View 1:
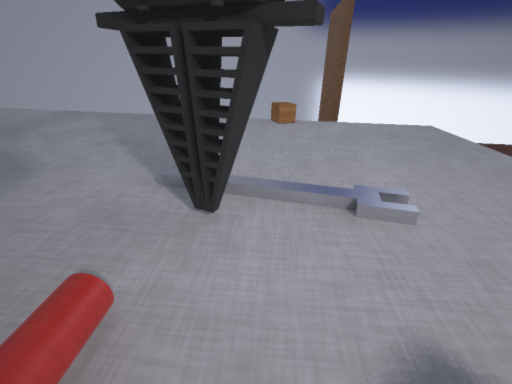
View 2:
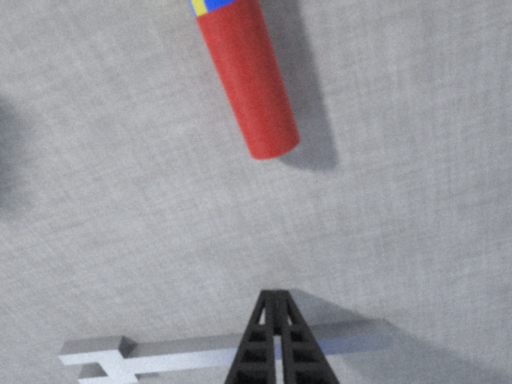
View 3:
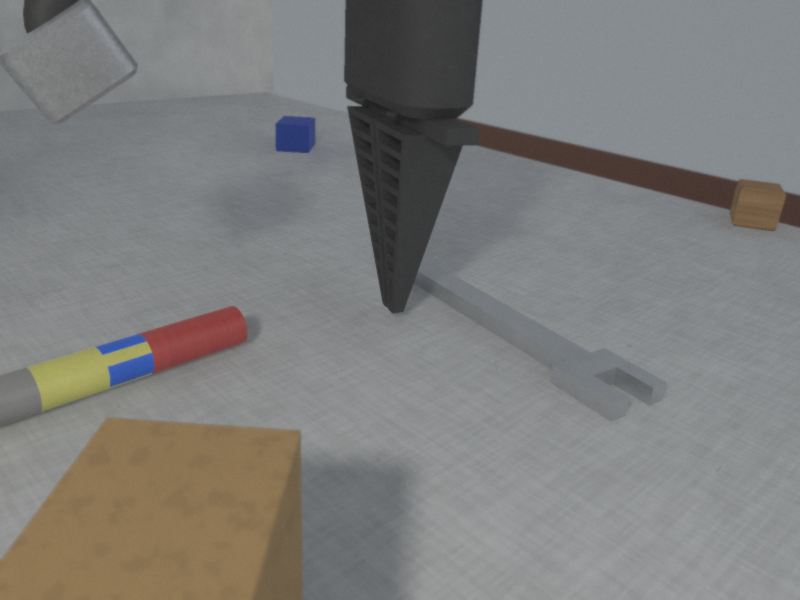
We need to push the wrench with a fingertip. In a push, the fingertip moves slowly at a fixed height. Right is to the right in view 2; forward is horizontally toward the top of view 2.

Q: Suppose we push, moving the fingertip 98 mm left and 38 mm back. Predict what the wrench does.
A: It slides along with almost no turn.

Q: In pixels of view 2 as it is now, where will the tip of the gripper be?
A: [74, 347]
